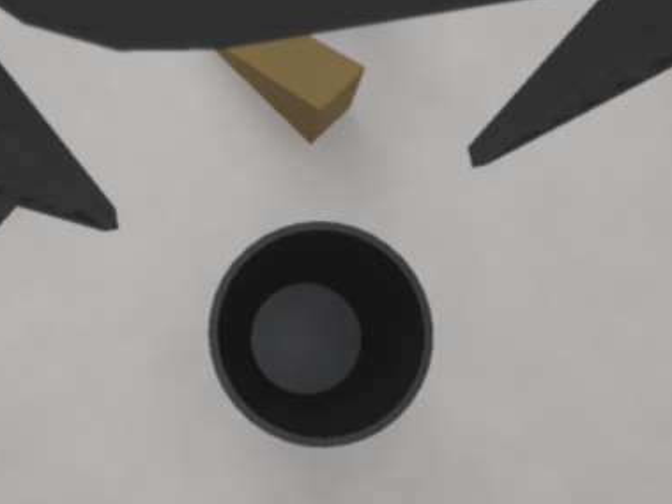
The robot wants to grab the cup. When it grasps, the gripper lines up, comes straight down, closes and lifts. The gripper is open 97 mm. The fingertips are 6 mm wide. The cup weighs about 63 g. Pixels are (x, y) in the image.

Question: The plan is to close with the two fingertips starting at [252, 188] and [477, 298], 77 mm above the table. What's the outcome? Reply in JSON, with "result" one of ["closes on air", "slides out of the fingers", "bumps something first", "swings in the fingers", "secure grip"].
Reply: {"result": "closes on air"}
